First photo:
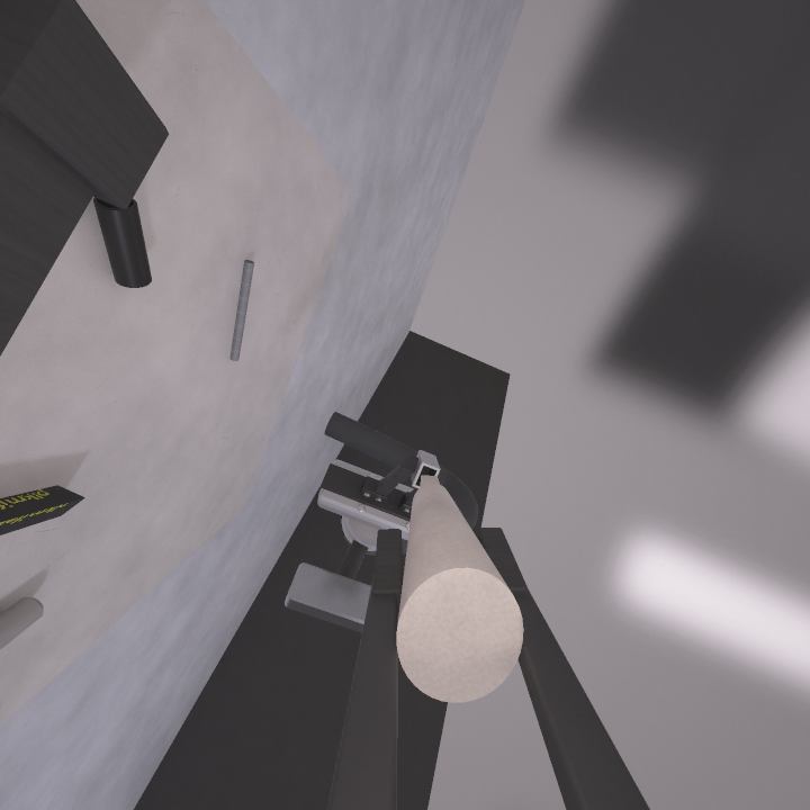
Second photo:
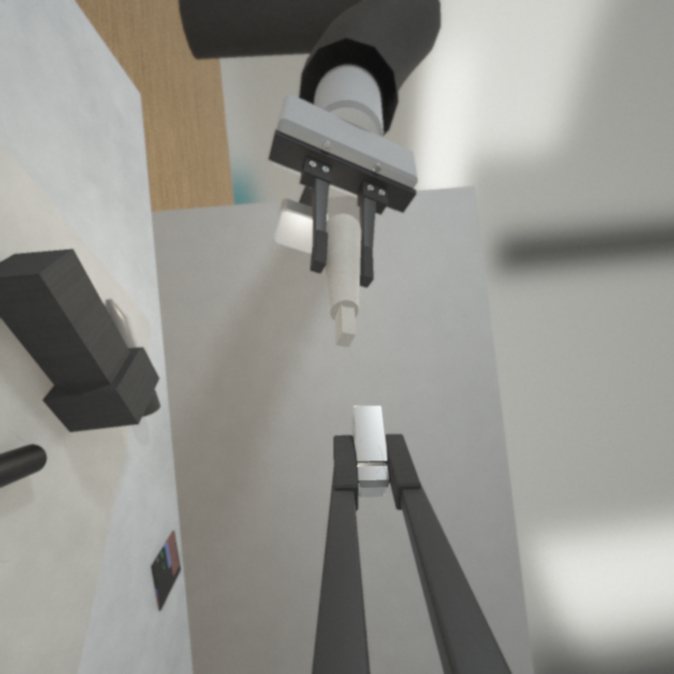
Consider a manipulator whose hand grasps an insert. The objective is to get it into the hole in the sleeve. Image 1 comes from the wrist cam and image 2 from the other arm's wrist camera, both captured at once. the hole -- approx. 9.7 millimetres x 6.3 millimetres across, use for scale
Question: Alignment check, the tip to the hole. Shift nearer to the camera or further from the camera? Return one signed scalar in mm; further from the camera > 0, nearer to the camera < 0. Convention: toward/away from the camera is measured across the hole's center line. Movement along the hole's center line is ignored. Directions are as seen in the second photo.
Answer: -6.9
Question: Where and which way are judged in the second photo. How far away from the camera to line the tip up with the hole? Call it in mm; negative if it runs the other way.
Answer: -6.9
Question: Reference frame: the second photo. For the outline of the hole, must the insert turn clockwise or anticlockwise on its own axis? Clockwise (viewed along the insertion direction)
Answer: clockwise
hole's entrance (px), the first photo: (426, 477)
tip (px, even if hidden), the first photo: (428, 487)
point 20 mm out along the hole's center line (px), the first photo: (429, 493)
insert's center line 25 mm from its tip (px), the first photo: (434, 515)
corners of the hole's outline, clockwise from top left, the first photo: (423, 465), (436, 470), (428, 489), (415, 484)
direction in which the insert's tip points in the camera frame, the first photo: [-0.02, -0.14, 0.99]
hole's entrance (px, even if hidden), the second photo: (366, 414)
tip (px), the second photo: (345, 340)
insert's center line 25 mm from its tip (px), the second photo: (343, 298)
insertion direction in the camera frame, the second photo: [0.02, 0.77, -0.63]
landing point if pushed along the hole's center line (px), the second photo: (349, 424)
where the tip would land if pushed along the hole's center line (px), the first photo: (421, 459)
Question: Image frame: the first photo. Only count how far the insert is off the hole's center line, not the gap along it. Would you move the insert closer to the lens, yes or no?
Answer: No
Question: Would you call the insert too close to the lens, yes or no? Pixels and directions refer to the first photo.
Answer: Yes
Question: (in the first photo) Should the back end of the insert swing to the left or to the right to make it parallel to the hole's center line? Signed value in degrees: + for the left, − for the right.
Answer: 0
